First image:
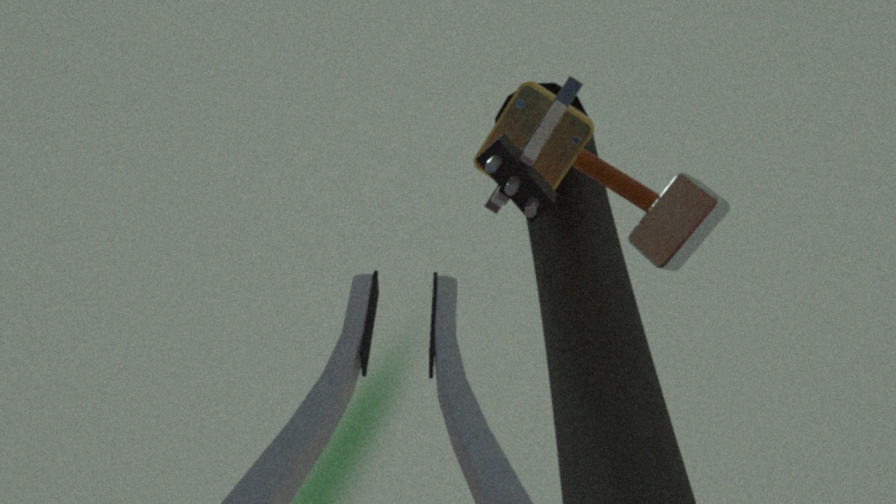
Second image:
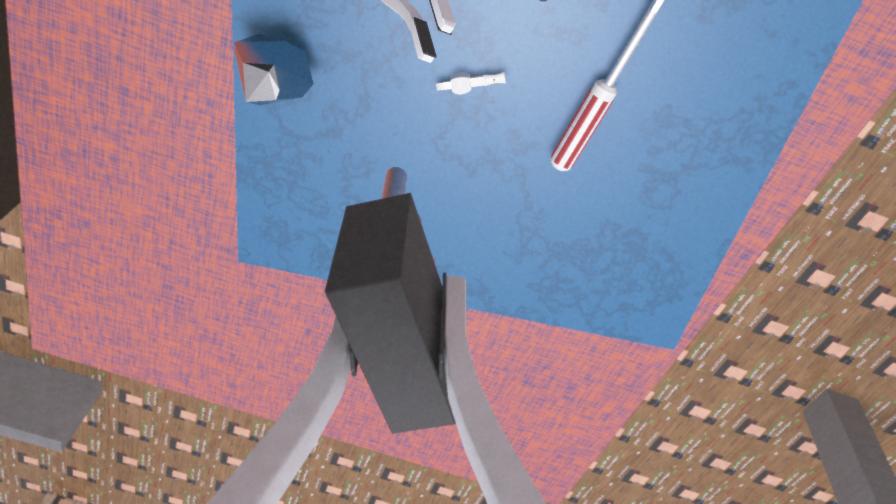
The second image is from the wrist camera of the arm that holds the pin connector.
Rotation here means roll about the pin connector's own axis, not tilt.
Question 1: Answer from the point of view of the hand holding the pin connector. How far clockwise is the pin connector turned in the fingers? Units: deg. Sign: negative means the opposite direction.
-16

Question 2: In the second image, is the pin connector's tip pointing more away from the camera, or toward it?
Away

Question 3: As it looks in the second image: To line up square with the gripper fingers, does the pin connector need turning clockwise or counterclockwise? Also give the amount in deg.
16° clockwise

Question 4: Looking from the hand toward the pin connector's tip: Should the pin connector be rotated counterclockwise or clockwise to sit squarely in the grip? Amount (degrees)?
16° clockwise

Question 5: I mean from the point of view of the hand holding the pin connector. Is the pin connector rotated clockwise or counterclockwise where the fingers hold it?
Counterclockwise
